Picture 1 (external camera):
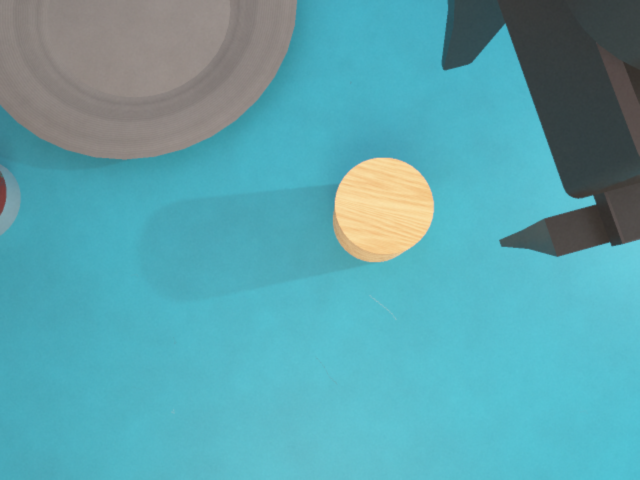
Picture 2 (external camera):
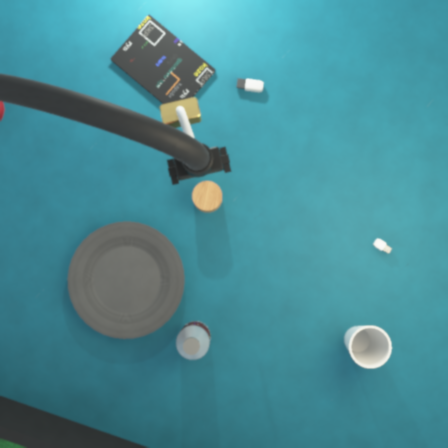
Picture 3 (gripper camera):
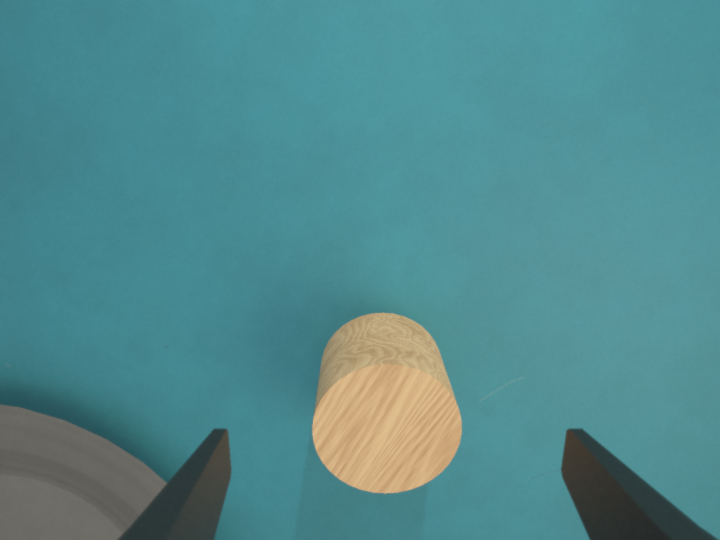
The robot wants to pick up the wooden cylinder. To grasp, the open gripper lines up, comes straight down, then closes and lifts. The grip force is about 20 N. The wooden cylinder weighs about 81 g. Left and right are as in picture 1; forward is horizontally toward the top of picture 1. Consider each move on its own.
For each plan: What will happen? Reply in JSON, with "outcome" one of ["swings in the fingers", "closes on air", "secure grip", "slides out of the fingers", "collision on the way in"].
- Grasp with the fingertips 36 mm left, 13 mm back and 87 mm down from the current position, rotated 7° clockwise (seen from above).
{"outcome": "secure grip"}
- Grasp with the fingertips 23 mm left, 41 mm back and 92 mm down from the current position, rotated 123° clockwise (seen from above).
{"outcome": "collision on the way in"}
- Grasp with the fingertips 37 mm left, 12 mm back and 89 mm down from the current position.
{"outcome": "secure grip"}
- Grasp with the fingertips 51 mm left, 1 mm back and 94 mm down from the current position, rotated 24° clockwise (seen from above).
{"outcome": "secure grip"}
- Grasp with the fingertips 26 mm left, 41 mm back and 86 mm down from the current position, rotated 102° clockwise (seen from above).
{"outcome": "slides out of the fingers"}
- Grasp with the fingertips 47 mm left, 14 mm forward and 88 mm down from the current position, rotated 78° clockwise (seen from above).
{"outcome": "slides out of the fingers"}
